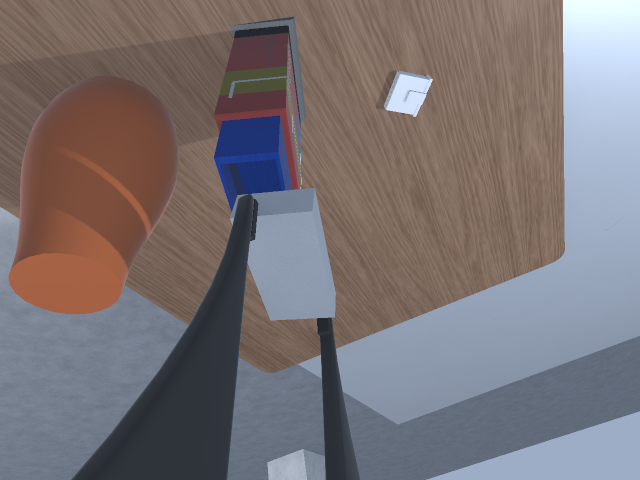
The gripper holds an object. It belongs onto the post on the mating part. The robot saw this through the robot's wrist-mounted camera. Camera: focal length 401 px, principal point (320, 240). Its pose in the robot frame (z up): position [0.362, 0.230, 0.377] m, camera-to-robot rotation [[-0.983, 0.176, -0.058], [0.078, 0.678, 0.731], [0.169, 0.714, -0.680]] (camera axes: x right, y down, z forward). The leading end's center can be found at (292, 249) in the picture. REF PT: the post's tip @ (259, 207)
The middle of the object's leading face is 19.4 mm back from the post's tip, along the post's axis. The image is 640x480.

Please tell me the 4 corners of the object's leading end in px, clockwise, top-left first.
(237, 194), (314, 187), (335, 292), (274, 296)
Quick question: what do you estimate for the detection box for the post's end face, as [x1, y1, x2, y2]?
[213, 151, 296, 251]
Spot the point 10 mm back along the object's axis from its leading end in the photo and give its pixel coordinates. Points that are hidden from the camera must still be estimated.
(289, 269)
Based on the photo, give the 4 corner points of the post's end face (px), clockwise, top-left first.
(213, 157), (278, 151), (296, 247), (244, 251)
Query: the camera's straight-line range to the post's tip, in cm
16.0 cm
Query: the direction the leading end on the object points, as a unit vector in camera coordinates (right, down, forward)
[0.05, -0.69, 0.73]
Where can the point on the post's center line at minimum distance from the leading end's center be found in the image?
(256, 244)
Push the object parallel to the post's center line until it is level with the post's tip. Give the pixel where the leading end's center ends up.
(292, 212)
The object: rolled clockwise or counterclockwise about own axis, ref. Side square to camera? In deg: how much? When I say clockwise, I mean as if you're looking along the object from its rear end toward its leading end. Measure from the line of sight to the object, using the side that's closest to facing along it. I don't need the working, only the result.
17° counterclockwise
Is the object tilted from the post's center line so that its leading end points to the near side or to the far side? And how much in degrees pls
3° to the far side
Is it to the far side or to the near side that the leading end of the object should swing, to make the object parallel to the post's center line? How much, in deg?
3° to the near side
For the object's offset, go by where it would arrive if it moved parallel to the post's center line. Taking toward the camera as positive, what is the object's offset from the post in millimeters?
-1.8 mm
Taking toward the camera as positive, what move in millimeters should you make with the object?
1.8 mm
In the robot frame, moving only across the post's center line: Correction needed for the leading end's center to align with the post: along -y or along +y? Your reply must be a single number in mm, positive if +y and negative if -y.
-4.2
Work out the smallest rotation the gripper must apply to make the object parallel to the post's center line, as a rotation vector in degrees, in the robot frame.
[-4, -5, 0]
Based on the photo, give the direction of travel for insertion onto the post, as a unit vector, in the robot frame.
[-0.13, 0.00, -0.99]
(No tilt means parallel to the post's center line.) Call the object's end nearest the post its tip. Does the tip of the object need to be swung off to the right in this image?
No.
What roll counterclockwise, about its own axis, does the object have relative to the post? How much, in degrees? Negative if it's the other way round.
4
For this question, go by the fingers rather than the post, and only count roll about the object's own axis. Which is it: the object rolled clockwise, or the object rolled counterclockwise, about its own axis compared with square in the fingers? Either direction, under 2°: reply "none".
clockwise
